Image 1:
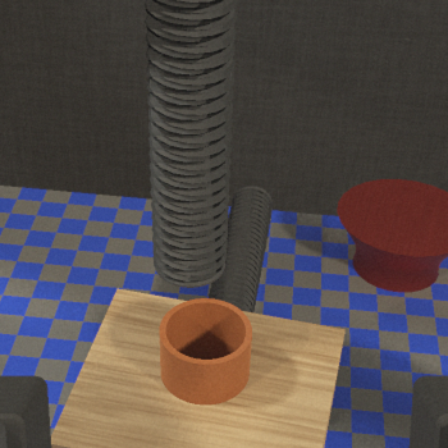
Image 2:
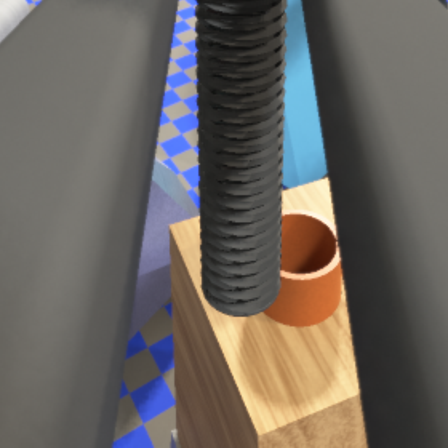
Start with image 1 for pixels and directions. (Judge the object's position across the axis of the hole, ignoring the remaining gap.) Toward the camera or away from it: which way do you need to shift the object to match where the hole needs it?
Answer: Toward

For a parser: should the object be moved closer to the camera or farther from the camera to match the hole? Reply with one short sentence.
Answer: It should be moved closer to the camera.

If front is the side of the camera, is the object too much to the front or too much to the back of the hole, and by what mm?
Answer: Too much to the back, 17.4 mm.

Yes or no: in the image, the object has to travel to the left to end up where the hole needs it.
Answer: No

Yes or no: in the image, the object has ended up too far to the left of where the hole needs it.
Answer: Yes

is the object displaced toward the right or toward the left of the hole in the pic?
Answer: toward the left
